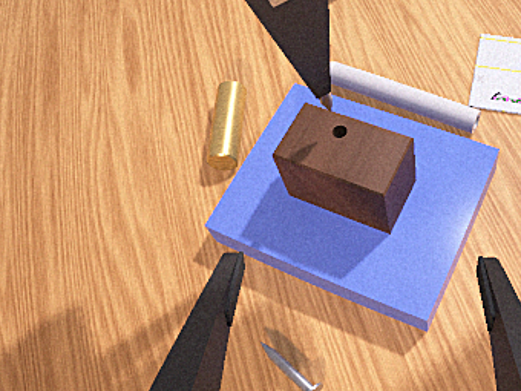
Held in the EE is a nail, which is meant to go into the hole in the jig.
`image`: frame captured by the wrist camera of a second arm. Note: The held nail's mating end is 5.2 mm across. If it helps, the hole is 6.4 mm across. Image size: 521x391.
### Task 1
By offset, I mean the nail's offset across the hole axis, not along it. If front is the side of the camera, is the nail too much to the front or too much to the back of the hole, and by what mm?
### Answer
Too much to the back, 2.5 mm.
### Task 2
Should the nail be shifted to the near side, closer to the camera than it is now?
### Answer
Yes
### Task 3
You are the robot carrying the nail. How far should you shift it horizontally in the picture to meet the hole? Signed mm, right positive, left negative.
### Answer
+1.5 mm
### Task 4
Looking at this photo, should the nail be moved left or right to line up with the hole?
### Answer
It should be moved right.
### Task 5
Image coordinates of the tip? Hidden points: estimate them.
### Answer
(330, 110)
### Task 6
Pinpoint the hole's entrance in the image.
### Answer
(339, 131)
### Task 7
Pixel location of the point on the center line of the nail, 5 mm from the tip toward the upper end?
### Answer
(328, 104)
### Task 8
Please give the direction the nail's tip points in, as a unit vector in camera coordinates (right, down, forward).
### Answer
[0.16, 0.50, 0.85]
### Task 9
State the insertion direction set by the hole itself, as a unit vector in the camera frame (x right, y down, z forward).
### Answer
[0.09, 0.54, 0.84]
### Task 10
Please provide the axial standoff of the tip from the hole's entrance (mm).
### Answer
12.0 mm
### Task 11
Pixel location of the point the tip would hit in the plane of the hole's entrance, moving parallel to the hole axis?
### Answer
(335, 127)
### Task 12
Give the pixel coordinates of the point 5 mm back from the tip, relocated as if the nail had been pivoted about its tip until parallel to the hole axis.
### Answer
(329, 103)
